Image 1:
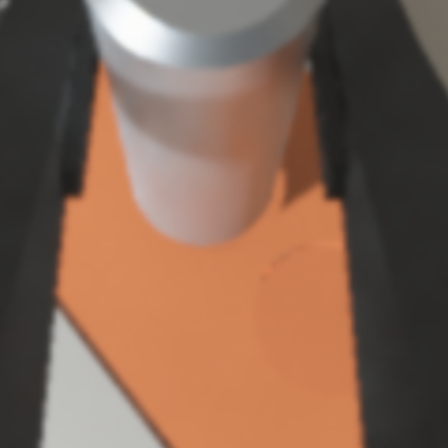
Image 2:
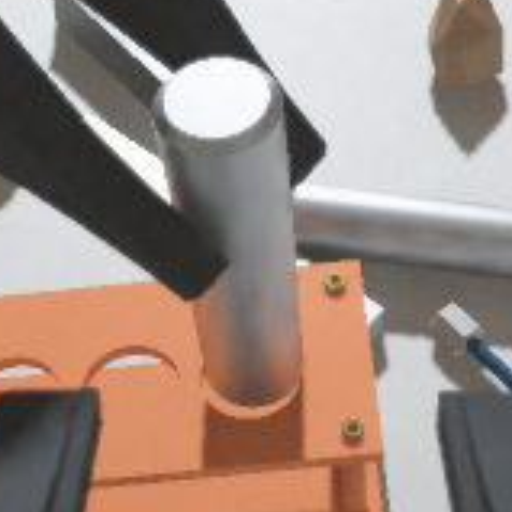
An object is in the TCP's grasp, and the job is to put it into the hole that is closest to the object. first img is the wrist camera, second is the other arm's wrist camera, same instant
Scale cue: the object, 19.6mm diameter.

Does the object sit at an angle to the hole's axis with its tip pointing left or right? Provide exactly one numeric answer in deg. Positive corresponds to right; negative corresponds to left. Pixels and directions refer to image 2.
-0.3
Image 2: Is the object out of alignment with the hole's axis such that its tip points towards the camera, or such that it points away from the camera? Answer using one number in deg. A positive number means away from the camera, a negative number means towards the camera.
0.3
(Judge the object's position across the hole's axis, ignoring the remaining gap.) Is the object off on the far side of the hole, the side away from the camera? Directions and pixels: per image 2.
Yes
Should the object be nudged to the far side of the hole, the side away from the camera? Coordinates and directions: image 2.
No
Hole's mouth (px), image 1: (213, 179)
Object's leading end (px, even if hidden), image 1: (203, 177)
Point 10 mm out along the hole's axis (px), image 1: (214, 161)
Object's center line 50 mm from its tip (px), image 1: (204, 53)
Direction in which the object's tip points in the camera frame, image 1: [0.00, 0.35, 0.94]
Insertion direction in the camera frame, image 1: [0.00, 0.35, 0.94]
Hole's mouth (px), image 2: (250, 375)
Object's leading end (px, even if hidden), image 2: (255, 370)
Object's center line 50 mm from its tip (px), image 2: (231, 207)
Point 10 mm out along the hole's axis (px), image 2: (245, 347)
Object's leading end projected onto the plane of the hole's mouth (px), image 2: (255, 371)
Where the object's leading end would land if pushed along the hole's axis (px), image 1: (203, 177)
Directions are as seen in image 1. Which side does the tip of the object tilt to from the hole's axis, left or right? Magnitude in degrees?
Left, 0.1 deg
